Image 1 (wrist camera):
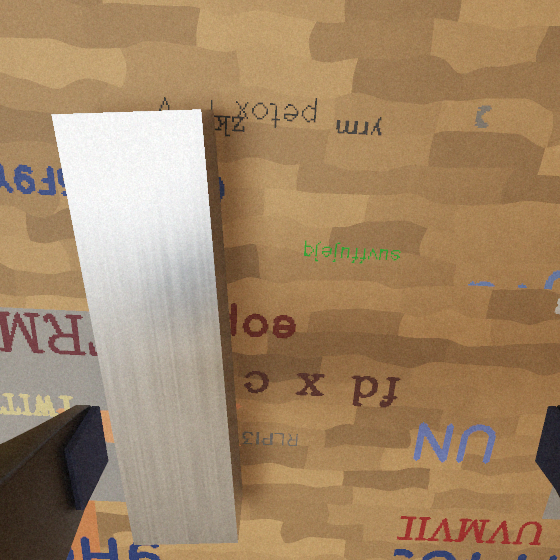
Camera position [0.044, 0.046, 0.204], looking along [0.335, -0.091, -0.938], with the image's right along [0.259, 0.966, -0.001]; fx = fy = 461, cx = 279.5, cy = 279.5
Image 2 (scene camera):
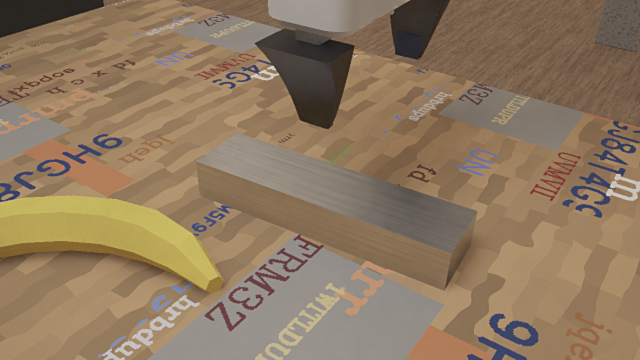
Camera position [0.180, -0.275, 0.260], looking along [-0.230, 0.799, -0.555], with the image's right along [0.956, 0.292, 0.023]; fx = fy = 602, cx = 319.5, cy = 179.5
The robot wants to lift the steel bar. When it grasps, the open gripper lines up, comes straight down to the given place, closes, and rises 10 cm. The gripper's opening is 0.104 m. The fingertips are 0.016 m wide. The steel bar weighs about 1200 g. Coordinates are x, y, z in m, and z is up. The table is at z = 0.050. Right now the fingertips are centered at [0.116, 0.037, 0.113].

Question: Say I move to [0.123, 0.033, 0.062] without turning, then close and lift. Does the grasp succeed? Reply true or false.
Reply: false

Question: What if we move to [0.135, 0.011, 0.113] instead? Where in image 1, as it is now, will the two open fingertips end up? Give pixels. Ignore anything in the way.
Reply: [36, 511] and [440, 511]

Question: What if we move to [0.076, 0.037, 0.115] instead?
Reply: [26, 280] and [530, 280]
